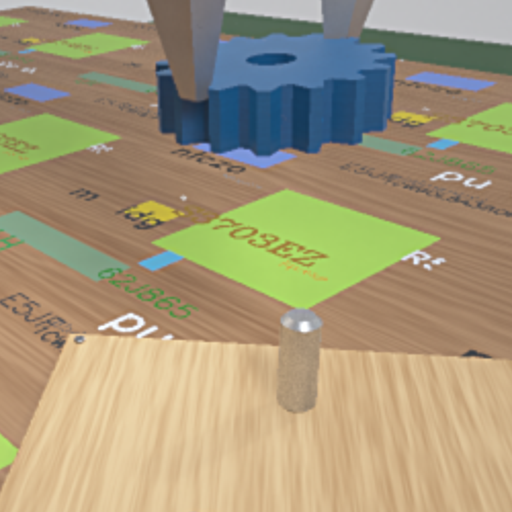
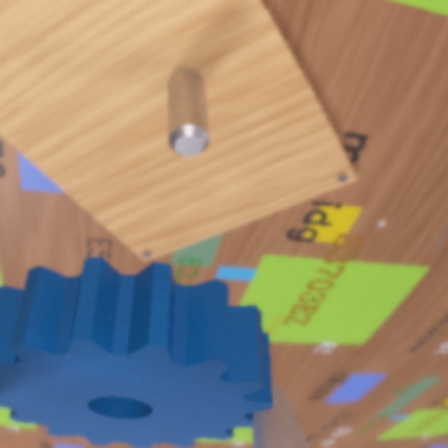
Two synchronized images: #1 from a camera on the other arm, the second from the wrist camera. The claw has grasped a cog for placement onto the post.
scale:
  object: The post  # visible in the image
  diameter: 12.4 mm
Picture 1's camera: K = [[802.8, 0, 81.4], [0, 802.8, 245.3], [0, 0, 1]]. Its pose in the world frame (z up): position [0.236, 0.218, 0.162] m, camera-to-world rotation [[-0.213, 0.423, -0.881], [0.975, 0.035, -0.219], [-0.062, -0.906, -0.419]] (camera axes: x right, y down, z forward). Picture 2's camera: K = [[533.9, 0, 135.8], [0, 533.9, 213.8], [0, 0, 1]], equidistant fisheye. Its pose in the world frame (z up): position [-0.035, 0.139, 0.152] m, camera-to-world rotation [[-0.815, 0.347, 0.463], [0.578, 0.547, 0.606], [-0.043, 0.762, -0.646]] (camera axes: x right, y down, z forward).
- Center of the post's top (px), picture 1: (301, 315)
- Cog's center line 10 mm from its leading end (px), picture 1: (271, 79)
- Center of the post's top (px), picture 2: (189, 145)
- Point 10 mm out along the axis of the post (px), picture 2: (190, 170)
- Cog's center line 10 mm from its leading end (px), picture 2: (122, 383)
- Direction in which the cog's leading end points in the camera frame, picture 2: [0.08, -0.75, 0.65]
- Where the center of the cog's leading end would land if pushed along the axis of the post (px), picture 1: (262, 329)
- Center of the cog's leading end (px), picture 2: (126, 340)
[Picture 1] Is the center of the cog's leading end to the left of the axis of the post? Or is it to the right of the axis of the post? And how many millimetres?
11.0 mm left
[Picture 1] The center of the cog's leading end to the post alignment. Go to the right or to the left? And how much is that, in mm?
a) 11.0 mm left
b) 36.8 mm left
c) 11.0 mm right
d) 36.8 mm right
c
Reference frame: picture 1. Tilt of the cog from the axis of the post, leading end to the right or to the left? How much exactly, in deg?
1° right
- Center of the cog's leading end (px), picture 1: (270, 117)
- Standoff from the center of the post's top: 64.4 mm
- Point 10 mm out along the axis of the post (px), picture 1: (303, 285)
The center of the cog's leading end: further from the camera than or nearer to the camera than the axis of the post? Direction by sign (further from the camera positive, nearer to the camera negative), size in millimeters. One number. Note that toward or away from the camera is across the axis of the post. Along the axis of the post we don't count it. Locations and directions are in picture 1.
-10.2
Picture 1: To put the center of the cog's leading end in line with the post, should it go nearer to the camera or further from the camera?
Further
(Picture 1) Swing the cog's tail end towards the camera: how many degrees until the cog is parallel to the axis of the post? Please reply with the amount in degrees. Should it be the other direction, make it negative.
-1
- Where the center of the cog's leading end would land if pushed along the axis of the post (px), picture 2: (138, 135)
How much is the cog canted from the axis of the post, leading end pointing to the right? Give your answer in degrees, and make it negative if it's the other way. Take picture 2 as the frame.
+2
